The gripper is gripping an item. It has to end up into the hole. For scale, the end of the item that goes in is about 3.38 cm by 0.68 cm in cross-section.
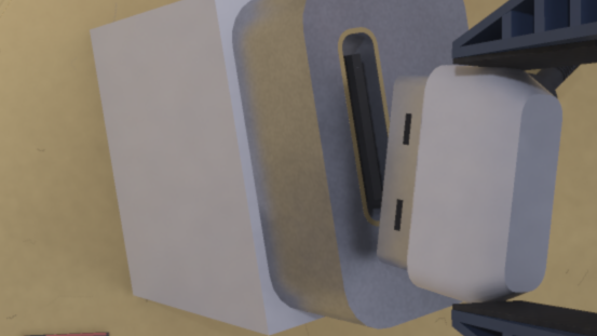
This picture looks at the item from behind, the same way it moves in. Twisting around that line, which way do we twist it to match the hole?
Counterclockwise.
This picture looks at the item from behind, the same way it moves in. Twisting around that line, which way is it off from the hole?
Clockwise.
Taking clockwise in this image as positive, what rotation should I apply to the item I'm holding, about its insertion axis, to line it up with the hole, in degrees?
-12°
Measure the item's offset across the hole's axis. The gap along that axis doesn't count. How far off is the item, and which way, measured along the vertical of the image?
7.8 mm toward the bottom
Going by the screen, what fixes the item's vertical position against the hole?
Bring it higher
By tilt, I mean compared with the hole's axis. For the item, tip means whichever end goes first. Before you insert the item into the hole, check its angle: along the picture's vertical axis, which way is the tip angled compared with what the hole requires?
Up
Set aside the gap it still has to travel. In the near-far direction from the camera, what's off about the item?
It's too far from the camera.
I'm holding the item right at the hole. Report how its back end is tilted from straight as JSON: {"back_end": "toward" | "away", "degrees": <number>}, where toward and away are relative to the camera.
{"back_end": "away", "degrees": 2}
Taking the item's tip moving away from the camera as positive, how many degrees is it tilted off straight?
-2°
